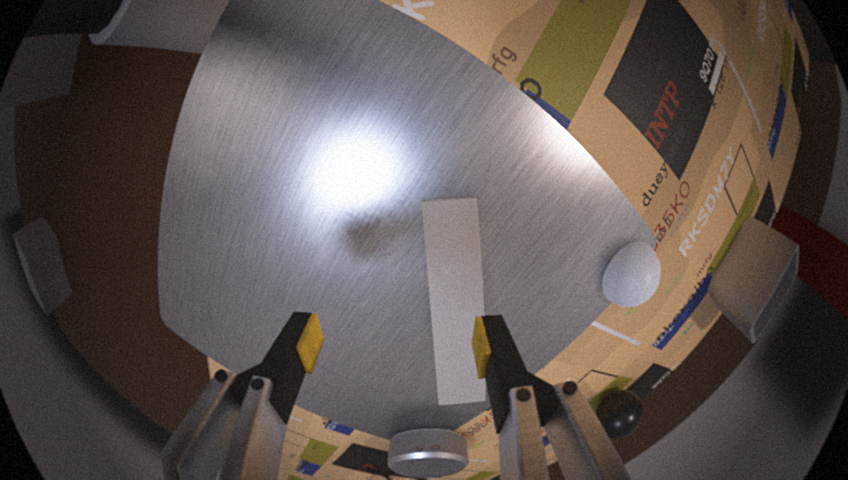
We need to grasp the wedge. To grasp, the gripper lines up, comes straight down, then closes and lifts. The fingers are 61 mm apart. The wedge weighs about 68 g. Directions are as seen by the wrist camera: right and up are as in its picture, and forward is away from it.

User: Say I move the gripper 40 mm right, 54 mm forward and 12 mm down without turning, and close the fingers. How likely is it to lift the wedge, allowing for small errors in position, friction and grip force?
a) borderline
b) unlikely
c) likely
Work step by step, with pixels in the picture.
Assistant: Open fingertips: (420, 321) and (520, 318)
Their height above the table: 13 mm
Way in: clear.
The fingers overlap it by 21 mm from their tips.
Width at the pads: 27 mm
Once gripped, the pads press on it head-on.
Weight: about 68 g
Center of mass: (456, 324), 1 mm horizontally from the middle of where it's gripped
The pads can hold that.
Answer: c
